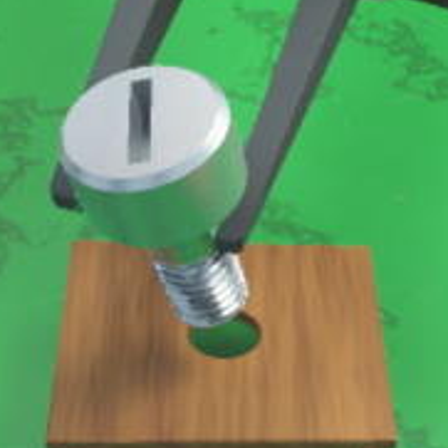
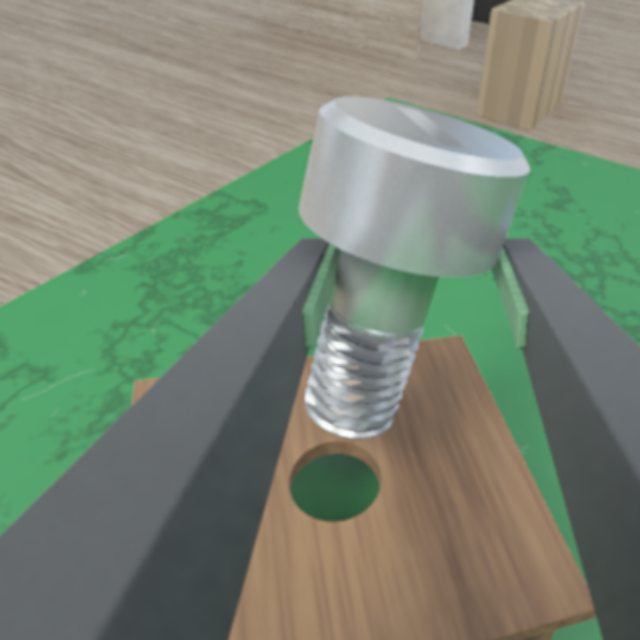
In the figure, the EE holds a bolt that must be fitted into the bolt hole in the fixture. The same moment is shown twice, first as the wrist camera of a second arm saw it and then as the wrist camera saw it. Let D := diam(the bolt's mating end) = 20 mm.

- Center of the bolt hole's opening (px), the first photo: [224, 332]
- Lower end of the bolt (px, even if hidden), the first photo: [210, 299]
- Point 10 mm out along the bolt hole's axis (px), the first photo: [224, 305]
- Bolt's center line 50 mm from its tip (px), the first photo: [156, 161]
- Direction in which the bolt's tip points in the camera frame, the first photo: [0.11, 0.55, 0.83]
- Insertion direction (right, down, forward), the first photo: [-0.11, 0.68, 0.72]
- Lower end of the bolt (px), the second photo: [349, 409]
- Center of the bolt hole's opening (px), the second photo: [335, 479]
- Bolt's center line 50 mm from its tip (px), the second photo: [411, 190]
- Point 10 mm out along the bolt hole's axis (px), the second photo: [336, 450]
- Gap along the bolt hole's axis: 16.5 mm
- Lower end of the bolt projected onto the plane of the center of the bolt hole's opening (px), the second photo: [347, 458]
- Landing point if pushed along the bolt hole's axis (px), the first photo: [211, 344]
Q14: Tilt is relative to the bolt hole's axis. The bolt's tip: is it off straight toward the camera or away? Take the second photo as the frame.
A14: Toward, by 11°.
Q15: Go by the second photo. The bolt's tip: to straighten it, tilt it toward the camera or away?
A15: Away, by 11°.
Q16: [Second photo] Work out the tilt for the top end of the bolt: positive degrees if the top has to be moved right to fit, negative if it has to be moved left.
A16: -12°
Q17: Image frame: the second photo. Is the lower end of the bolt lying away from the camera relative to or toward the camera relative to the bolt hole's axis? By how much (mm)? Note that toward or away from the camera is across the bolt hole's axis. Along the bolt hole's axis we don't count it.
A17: Away, 5.4 mm
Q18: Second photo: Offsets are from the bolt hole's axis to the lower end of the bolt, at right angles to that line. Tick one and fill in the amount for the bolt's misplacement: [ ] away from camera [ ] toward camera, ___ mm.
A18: Away from camera, 5.4 mm
